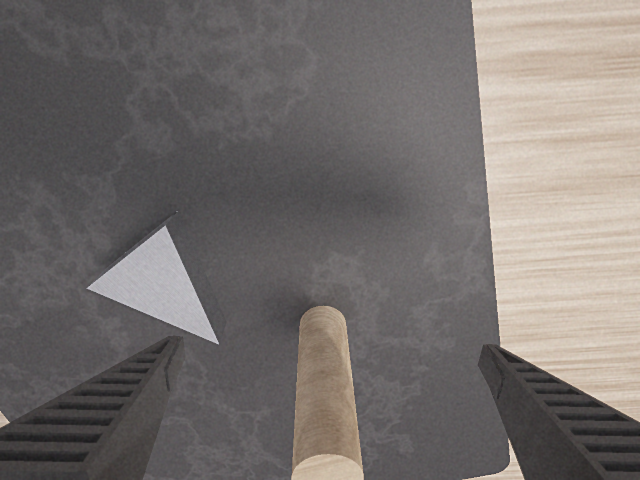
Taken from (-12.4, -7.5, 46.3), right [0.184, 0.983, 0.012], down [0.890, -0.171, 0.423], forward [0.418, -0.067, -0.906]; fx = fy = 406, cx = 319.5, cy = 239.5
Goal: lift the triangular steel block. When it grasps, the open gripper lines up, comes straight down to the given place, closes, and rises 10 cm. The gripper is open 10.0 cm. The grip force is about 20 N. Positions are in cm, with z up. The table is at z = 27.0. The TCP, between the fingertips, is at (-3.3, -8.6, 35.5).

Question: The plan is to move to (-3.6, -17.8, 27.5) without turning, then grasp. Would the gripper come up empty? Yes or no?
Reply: No

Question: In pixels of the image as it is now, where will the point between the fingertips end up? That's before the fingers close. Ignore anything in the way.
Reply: (154, 270)

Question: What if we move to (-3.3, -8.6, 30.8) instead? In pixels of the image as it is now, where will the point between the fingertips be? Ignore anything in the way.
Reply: (329, 279)

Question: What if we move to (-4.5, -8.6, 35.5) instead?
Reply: (327, 321)

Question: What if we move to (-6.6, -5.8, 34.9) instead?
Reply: (401, 241)
